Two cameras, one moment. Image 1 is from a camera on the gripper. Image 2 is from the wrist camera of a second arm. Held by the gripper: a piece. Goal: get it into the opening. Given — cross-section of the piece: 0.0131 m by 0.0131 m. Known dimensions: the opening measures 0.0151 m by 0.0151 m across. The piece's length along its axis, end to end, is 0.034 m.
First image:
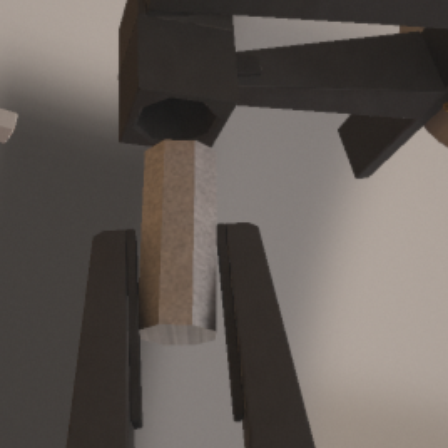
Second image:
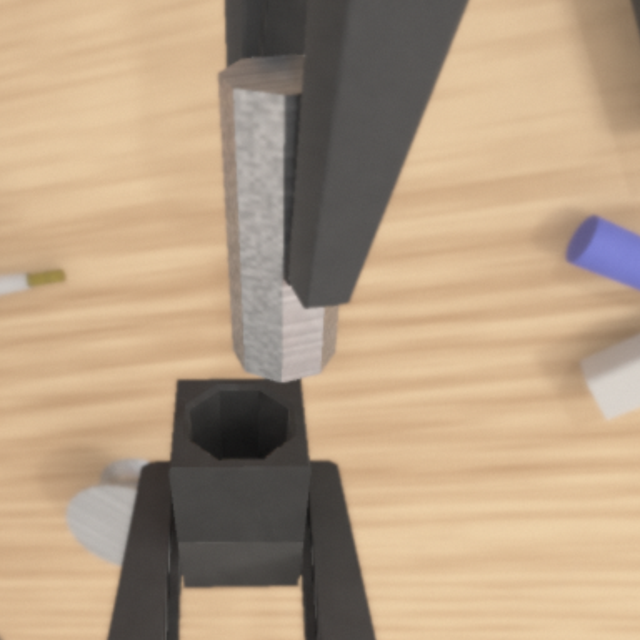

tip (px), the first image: (181, 158)
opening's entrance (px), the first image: (176, 123)
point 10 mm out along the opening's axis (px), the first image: (178, 166)
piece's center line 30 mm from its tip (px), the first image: (177, 312)
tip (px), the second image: (283, 351)
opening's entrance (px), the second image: (239, 419)
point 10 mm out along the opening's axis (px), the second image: (239, 367)
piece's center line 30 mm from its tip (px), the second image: (286, 115)
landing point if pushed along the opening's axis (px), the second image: (280, 414)
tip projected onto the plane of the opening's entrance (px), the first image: (179, 105)
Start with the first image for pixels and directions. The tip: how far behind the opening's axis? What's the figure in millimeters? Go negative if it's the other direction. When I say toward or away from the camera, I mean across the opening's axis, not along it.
-6
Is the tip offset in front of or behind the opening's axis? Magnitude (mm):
in front, 6 mm
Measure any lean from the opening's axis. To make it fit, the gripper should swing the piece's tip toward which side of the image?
Left
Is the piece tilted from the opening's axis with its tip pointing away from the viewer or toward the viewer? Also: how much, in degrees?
toward, 1 degree
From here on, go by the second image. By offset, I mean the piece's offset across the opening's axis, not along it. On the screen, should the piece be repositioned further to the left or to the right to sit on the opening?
It should be repositioned further to the left.
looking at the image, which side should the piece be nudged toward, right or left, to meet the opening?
left
